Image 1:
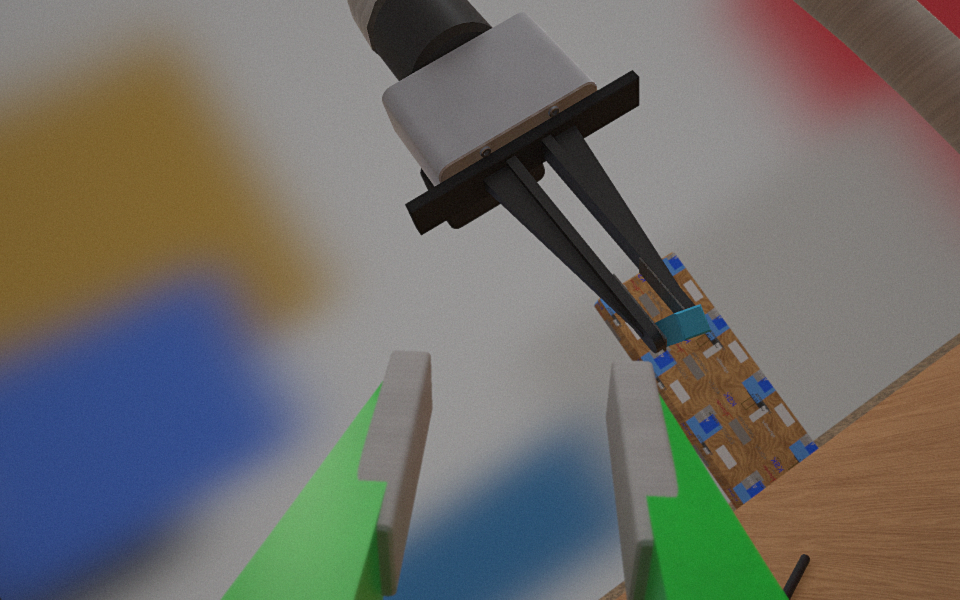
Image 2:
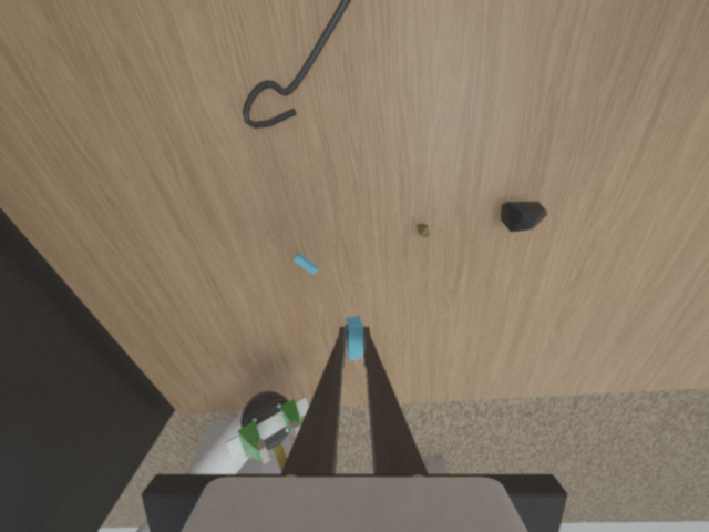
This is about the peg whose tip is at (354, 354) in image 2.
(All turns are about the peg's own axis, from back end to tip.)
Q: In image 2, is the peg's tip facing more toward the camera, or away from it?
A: away

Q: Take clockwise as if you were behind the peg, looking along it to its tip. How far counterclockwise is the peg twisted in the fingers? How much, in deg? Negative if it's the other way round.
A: 12

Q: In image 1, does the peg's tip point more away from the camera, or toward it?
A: toward

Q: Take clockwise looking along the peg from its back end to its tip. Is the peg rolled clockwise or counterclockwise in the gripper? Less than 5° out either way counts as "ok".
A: counterclockwise

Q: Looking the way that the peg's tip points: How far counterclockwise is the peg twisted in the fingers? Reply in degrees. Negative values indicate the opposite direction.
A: 12

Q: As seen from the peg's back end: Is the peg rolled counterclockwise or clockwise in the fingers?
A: counterclockwise
